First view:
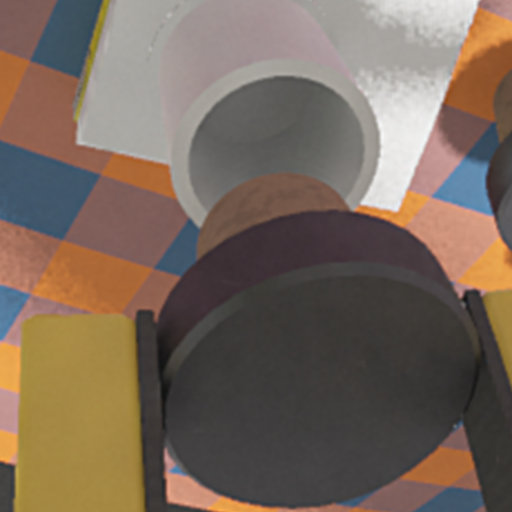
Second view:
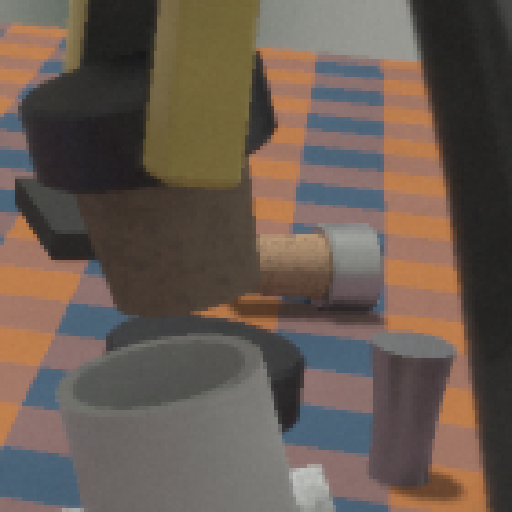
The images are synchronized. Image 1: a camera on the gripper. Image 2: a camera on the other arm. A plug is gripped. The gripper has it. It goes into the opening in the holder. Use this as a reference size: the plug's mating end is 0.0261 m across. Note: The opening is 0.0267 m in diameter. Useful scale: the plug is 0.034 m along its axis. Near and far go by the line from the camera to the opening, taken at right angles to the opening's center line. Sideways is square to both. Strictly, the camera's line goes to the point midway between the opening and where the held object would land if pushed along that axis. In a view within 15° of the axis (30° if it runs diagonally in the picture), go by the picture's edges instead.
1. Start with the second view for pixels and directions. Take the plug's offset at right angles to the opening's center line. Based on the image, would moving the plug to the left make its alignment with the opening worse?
No
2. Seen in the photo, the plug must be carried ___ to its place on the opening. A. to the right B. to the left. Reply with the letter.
B
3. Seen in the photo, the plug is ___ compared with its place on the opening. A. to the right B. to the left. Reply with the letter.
A
